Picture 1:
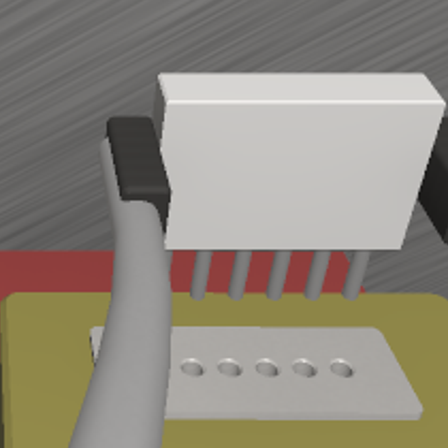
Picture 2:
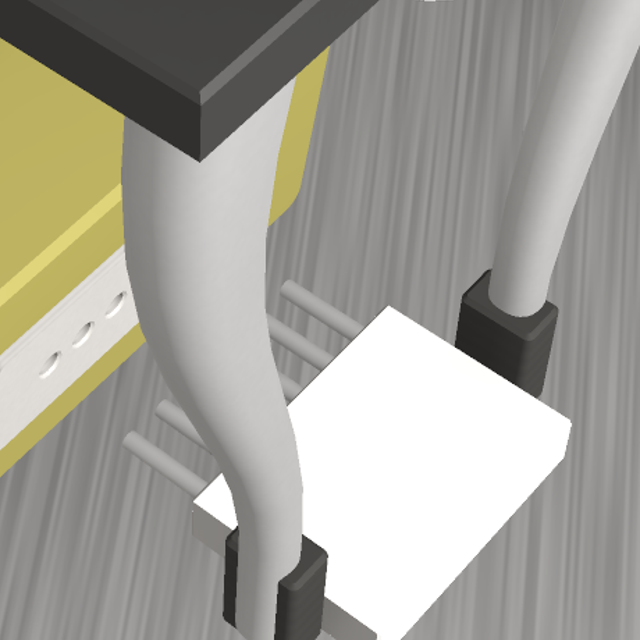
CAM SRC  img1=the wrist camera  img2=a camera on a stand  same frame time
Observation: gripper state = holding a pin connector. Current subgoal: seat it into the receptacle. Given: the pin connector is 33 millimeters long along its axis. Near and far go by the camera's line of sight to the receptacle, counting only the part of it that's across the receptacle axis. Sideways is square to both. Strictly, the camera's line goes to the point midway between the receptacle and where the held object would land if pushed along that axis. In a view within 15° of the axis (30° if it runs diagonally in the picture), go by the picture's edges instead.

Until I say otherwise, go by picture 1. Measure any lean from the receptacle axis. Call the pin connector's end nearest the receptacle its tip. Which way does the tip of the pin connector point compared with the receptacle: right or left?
Left
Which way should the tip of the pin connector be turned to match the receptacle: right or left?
Right
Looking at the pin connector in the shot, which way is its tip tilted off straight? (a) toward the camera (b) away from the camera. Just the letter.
b
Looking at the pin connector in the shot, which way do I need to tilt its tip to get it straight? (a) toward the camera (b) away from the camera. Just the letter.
a
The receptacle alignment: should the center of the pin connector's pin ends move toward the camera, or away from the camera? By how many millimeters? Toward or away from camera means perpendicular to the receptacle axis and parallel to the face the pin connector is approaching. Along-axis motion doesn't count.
Toward, 2.0 mm
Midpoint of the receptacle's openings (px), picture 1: (248, 367)
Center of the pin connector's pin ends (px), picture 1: (254, 295)
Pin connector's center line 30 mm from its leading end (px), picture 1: (294, 109)
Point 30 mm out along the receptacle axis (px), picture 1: (280, 181)
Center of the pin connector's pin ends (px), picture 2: (208, 361)
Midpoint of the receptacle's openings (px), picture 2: (132, 290)
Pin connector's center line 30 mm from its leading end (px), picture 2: (449, 524)
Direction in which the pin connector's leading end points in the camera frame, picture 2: [-0.73, -0.48, 0.49]
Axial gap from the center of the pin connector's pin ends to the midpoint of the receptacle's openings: 10.6 mm
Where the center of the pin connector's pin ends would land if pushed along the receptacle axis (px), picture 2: (131, 302)
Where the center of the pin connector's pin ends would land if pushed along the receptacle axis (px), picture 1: (243, 355)
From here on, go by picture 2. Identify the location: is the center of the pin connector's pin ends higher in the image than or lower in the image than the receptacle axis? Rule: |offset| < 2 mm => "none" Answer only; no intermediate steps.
none
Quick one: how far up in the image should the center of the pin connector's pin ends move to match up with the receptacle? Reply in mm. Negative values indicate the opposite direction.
1.0
